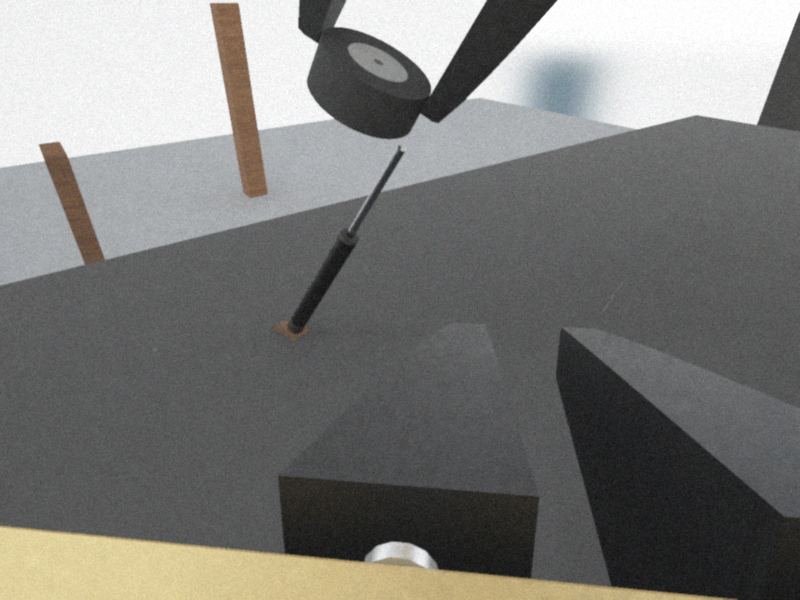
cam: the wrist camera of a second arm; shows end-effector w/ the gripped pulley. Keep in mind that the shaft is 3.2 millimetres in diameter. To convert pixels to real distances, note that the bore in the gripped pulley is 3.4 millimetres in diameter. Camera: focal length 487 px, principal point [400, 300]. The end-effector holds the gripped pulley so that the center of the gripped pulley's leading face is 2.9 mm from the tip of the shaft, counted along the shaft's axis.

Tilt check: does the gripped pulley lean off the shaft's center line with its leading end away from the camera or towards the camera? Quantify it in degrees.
9° towards

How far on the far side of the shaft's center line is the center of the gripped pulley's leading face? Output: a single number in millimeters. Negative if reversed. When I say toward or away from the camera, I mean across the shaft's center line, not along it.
3.8

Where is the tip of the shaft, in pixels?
[402, 146]

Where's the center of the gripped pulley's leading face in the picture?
[360, 104]

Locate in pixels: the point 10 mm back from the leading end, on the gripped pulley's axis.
[372, 76]

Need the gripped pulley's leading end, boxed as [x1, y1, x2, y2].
[305, 70, 410, 140]

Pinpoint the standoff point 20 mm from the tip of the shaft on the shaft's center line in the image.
[431, 99]

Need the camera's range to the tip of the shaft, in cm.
17.3 cm

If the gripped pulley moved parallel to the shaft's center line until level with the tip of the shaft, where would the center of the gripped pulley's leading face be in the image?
[357, 111]

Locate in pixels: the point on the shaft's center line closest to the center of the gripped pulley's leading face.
[406, 140]
